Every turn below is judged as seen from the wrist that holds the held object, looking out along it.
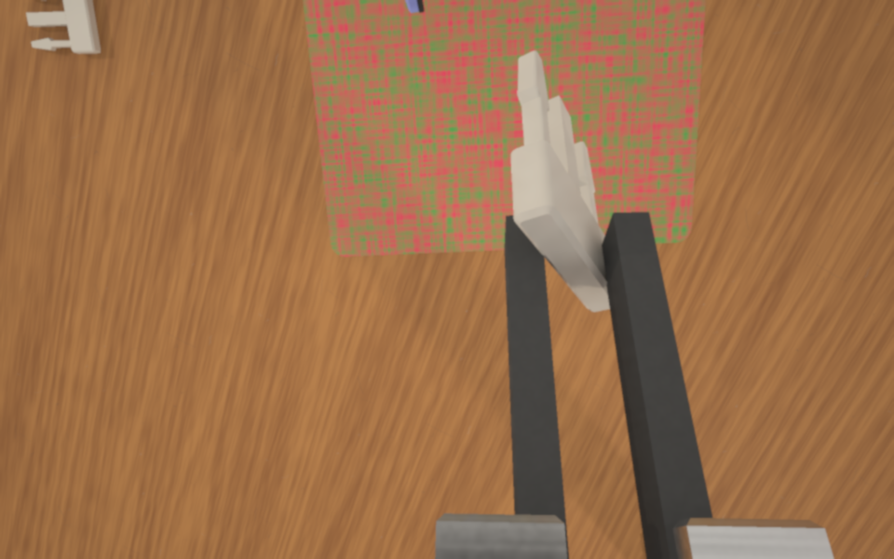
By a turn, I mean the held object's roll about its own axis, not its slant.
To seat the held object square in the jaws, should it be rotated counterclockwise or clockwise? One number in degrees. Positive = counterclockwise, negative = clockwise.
-27
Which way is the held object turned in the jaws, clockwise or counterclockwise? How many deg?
27° counterclockwise
